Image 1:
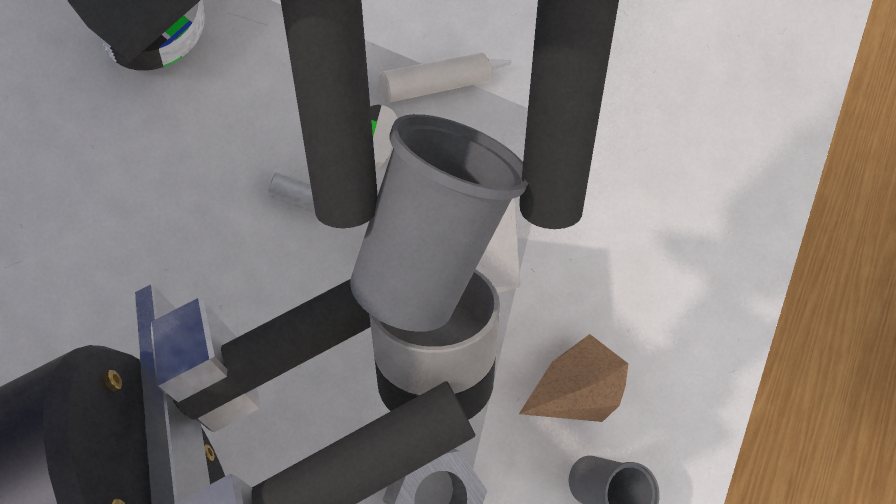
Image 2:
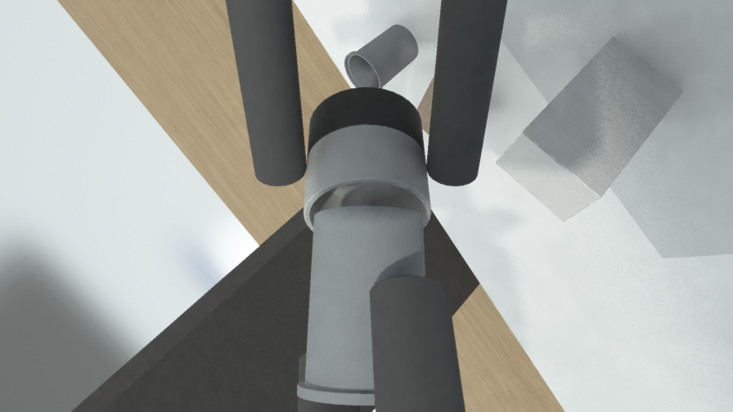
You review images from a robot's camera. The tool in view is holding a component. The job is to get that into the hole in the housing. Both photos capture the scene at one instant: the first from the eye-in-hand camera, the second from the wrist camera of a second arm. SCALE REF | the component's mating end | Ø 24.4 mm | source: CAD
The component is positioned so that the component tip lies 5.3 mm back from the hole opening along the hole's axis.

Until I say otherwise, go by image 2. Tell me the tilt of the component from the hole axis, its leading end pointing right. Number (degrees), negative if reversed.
1.8
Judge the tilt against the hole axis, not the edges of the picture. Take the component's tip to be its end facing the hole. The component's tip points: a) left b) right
b
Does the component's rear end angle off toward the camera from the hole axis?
no
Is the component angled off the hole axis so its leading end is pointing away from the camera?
no
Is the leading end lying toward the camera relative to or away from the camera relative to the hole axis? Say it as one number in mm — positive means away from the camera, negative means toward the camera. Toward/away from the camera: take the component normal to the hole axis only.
-7.8
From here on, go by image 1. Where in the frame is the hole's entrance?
(434, 301)
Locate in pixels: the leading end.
(402, 294)
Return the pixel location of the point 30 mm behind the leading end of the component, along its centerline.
(449, 182)
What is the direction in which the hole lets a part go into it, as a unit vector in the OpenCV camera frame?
[0.00, 0.76, 0.65]
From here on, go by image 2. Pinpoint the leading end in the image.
(368, 217)
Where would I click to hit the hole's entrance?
(367, 217)
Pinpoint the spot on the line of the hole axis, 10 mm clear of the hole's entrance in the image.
(368, 253)
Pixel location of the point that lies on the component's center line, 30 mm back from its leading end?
(367, 356)
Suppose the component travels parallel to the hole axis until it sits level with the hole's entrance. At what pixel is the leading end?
(368, 198)
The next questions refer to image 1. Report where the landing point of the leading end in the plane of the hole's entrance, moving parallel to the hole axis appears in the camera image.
(403, 310)
